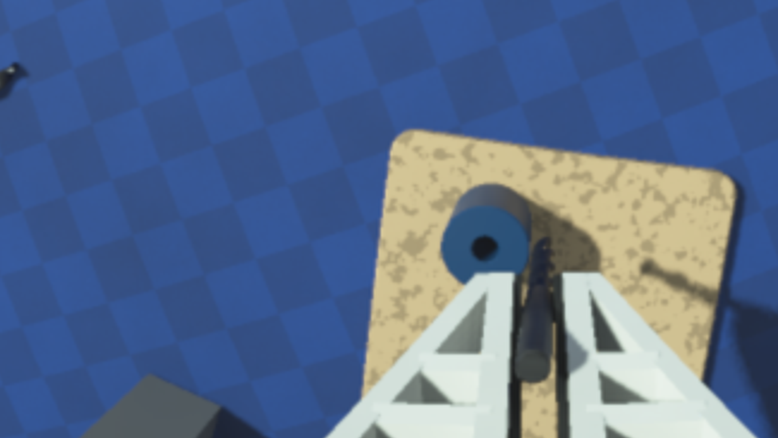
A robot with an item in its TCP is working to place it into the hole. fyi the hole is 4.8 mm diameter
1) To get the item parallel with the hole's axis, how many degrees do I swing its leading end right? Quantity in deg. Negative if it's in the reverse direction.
-1.0
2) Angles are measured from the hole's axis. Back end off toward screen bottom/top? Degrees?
Toward screen top, 3.5°
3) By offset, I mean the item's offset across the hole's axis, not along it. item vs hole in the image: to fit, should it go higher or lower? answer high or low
low
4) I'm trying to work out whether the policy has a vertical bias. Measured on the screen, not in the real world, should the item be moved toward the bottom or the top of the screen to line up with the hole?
Bottom
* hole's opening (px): [485, 249]
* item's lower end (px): [544, 246]
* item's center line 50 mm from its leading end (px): [536, 330]
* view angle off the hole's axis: 15.5°
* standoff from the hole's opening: 8.5 mm
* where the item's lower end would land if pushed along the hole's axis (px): [544, 234]
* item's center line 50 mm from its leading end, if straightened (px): [544, 355]
